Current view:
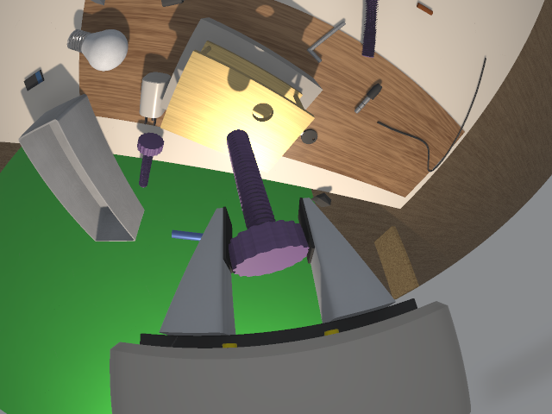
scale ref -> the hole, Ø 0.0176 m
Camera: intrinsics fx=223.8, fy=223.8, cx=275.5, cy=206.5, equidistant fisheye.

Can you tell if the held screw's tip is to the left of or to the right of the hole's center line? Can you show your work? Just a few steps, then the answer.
Tip at (237, 137), hole at (262, 112)
Gap along the axis ≈ 34.8 mm
Pushed straight in, it lands at (239, 115)
Its miss has a component of 23.9 px to the left
Scale that way ≈ 1.22 px/mm
Offset = 23.9 / 1.22 = 19.6 mm
Answer: Left
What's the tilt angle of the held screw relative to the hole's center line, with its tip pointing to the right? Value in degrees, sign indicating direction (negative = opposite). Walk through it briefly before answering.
Tip at (237, 137)
50 mm back along its center line: (252, 194)
If it were straight, that would be at (233, 187)
The difference has a component of 18.1 px to the right
At about 1.82 px/mm, that's 18.1 / 1.82 = 9.9 mm
Its tail end leans asin(9.9 / 50) = 11° that way, so its tip points to the left
Answer: -11
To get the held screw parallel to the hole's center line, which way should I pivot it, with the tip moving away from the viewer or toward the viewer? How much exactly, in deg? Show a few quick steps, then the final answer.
Tip at (237, 137)
50 mm back along its center line: (252, 194)
If it were straight, that would be at (233, 187)
The difference has a component of 9.0 px away from the viewer
At about 1.28 px/mm, that's 9.0 / 1.28 = 7.0 mm
Its tail end leans asin(7.0 / 50) = 8° that way, so its tip points toward the viewer
Answer: Away, 8 degrees
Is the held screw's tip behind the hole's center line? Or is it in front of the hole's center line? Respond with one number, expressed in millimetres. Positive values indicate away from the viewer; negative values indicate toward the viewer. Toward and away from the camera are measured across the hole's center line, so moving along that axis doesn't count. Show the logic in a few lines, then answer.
Tip at (237, 137), hole at (262, 112)
Gap along the axis ≈ 34.8 mm
Pushed straight in, it lands at (239, 115)
Its miss has a component of 2.8 px away from the viewer
Scale that way ≈ 1.07 px/mm
Offset = 2.8 / 1.07 = 2.6 mm
Answer: 2.6
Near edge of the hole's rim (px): (263, 102)
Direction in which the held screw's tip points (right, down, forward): [-0.28, -0.82, 0.49]
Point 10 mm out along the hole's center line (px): (263, 117)
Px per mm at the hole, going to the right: 1.2
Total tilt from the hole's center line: 14 degrees
